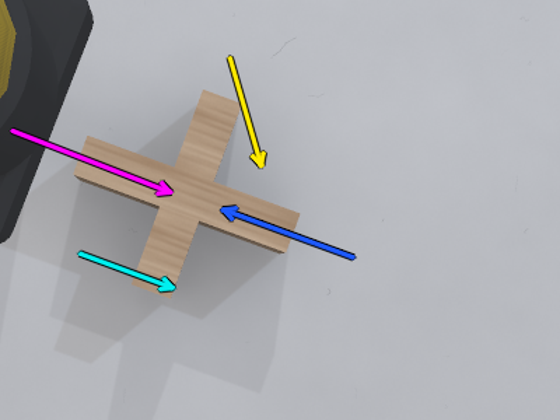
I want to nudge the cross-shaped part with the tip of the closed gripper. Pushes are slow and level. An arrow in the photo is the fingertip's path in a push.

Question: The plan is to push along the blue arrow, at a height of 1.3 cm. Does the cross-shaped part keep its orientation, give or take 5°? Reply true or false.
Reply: true
